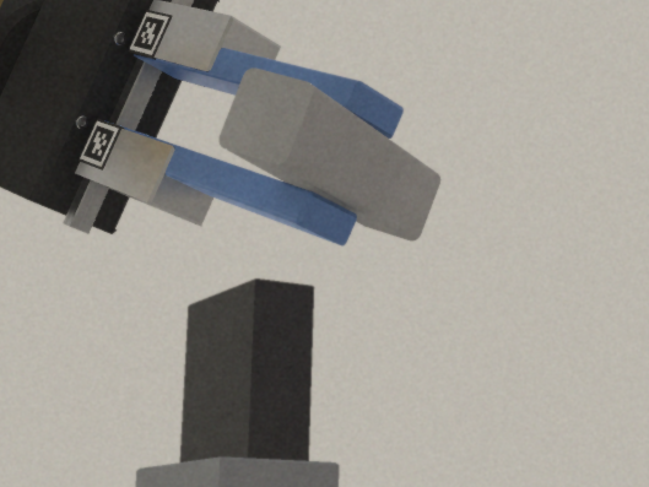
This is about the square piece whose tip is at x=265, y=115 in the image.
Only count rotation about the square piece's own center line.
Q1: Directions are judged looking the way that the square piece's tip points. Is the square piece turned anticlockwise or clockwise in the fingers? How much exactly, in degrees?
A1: clockwise, 3°
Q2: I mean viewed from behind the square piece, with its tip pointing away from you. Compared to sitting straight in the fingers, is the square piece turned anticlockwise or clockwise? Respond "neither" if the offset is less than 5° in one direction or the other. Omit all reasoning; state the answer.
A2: neither
